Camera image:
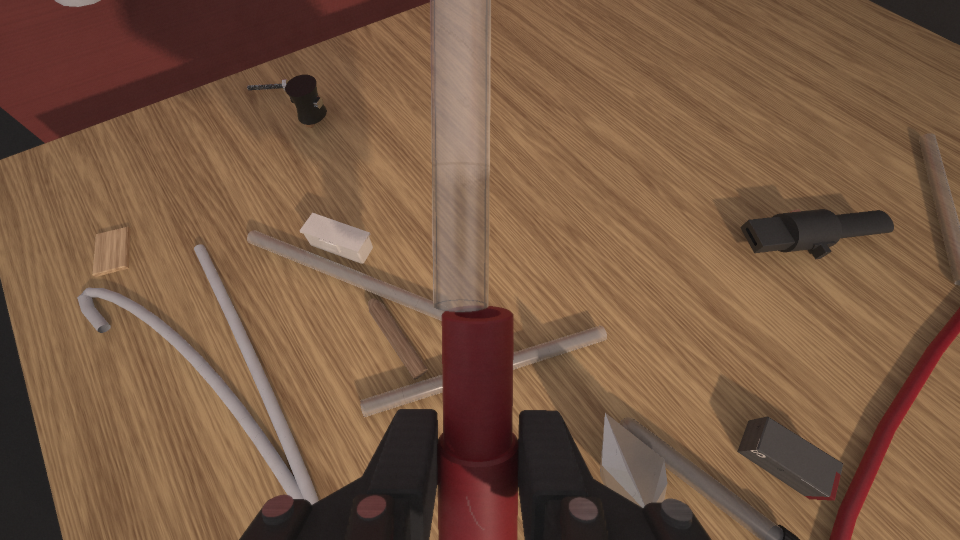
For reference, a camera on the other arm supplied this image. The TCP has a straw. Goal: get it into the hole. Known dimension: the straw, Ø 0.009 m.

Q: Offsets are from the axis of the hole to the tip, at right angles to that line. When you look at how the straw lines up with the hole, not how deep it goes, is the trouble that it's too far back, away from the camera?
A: No
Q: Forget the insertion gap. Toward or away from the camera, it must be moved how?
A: Away from the camera
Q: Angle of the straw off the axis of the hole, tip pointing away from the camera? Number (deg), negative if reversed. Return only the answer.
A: 0
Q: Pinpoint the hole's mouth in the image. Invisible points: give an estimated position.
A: [477, 312]
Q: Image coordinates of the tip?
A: [461, 305]
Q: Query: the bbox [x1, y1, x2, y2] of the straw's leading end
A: [433, 299, 488, 311]
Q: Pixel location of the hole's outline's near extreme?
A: [478, 318]
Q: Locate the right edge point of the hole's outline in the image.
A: [500, 312]
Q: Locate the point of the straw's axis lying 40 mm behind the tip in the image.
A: [460, 44]
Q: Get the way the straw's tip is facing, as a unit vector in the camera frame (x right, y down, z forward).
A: [-0.01, 0.99, 0.13]
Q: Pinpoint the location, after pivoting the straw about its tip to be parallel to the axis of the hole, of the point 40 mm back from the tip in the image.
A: [459, 44]
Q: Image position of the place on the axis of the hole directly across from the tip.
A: [477, 280]
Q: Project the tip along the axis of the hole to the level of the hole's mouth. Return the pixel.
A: [461, 349]
